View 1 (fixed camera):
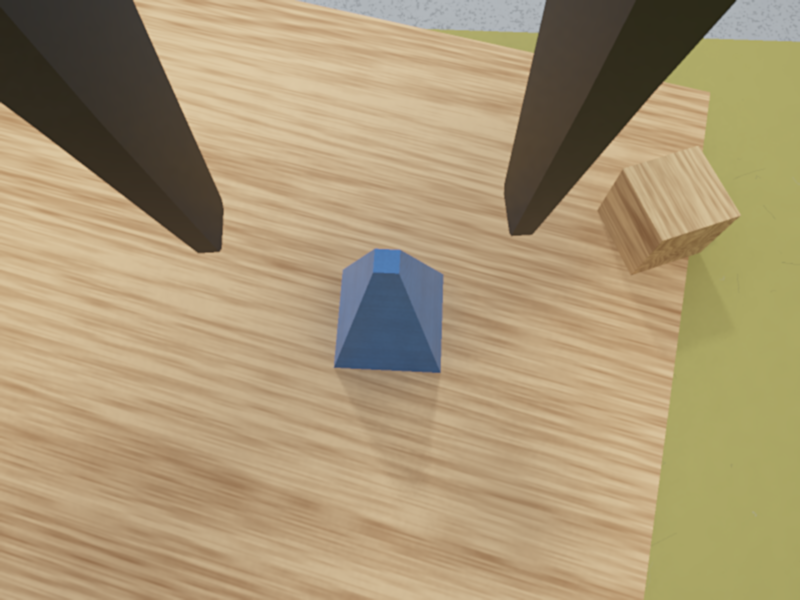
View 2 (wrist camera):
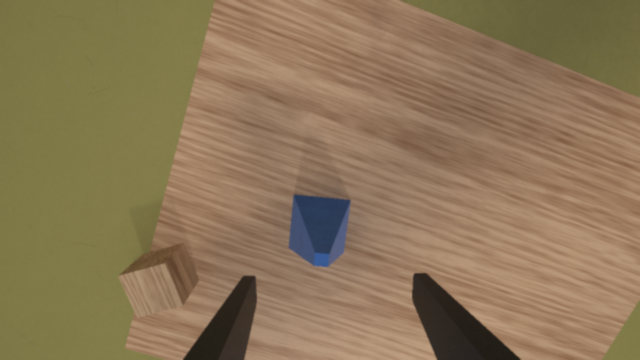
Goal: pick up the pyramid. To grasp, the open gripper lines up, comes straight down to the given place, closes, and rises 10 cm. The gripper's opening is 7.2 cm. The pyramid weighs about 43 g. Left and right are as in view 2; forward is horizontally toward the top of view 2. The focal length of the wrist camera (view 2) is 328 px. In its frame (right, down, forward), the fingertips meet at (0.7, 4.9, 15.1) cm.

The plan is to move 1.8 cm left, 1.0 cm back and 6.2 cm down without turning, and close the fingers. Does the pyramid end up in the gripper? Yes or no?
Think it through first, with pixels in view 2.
Open fingertips: (244, 250) and (355, 248)
Their height above the table: 4.3 cm
Way in: clear.
The fingers overlap it by 1.7 cm from their tips.
Width at the pads: 1.8 cm
Once gripped, the pads press on it about 15° from head-on.
Weight: about 43 g
Center of mass: (319, 233), 0.1 cm horizontally from the middle of where it's gripped
The pads can hold that.
Answer: Yes

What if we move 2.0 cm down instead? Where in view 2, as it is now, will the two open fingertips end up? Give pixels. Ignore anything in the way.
(262, 267) and (401, 265)

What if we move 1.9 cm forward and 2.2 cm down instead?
(261, 230) and (402, 229)

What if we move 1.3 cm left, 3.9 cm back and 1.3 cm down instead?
(237, 341) and (375, 339)

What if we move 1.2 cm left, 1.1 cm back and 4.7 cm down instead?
(250, 262) and (369, 260)

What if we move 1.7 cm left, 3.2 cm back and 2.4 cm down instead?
(234, 317) and (364, 315)

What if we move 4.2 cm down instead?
(268, 248) and (391, 247)

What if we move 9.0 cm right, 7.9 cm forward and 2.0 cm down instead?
(448, 111) and (597, 110)

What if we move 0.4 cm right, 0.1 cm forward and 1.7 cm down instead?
(269, 267) and (410, 265)
